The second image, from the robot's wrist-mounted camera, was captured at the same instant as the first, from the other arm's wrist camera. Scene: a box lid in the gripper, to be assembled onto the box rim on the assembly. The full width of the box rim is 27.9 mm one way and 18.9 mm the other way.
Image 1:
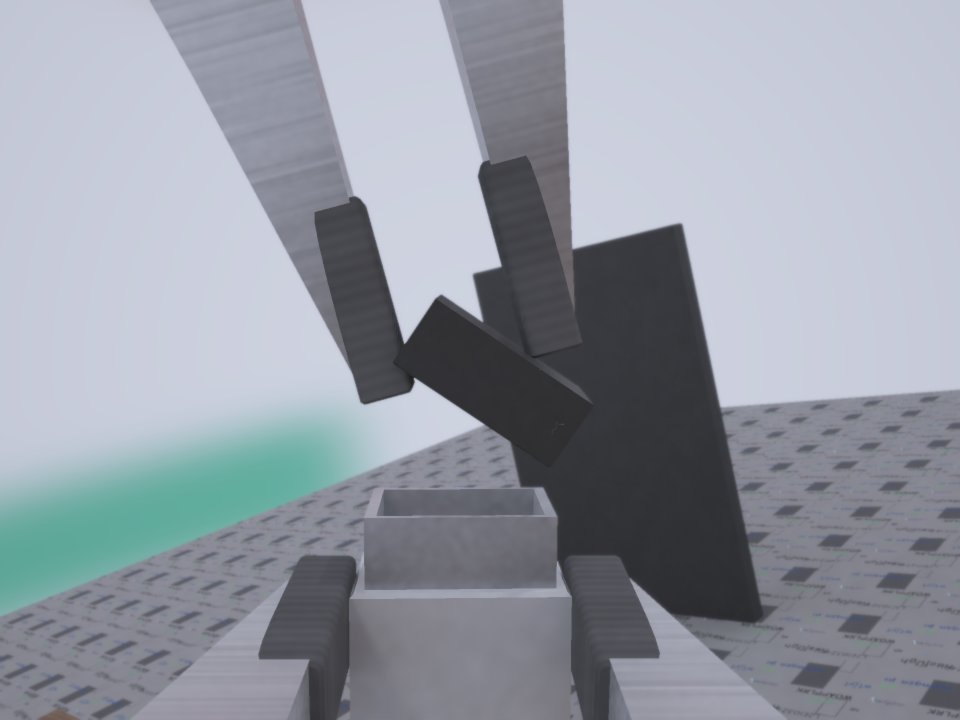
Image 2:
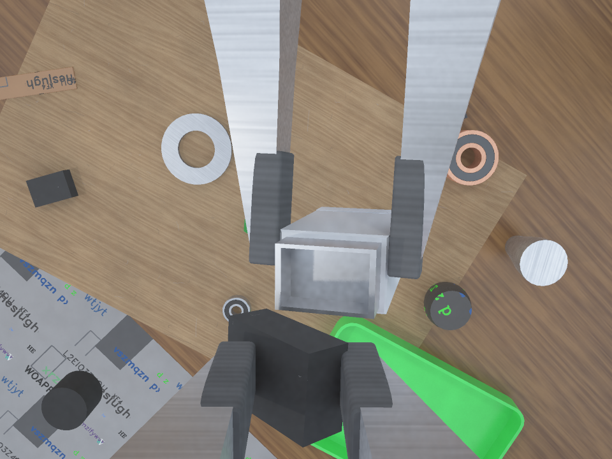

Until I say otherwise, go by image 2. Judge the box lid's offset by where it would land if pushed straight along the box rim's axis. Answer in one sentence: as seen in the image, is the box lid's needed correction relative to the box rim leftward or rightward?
Its needed correction is rightward.

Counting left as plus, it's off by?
3 mm

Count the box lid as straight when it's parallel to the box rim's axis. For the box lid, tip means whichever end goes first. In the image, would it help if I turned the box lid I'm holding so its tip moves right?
No

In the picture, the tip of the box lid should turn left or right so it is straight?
left

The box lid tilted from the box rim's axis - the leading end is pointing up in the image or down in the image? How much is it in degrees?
down, 3 degrees

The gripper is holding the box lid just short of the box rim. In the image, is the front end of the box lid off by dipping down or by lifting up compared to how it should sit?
down

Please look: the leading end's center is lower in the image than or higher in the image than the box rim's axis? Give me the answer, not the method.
lower

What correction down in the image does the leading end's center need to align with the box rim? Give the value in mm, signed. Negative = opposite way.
-20

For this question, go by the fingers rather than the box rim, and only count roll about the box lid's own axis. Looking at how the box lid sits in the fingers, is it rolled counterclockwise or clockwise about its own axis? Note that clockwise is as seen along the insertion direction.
clockwise

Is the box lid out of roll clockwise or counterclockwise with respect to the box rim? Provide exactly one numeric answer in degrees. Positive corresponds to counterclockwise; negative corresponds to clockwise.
-2

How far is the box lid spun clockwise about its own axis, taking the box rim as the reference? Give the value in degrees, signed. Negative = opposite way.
2
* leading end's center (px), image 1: (472, 405)
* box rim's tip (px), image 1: (459, 501)
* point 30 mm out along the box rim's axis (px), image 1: (460, 307)
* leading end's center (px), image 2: (302, 365)
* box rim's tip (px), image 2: (324, 280)
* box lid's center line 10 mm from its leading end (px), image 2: (272, 374)
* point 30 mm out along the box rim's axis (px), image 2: (293, 313)
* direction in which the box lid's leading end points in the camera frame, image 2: [0.75, -0.06, 0.66]
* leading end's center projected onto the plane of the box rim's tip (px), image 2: (314, 348)
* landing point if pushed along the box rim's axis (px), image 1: (471, 474)

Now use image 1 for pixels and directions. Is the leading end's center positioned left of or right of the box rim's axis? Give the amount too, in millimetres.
right, 2 mm

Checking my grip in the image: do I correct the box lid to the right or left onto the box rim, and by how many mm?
Left, 2 mm
